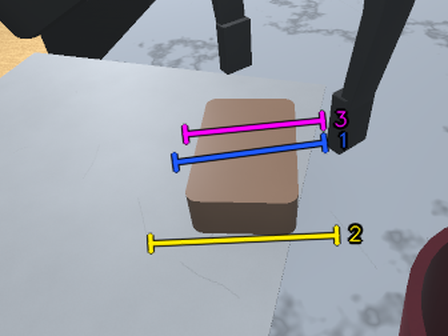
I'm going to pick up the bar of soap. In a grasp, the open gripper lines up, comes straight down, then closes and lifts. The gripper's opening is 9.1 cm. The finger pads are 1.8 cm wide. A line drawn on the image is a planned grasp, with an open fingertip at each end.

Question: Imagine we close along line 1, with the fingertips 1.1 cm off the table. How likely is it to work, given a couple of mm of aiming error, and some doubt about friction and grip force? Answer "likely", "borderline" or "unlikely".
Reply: likely
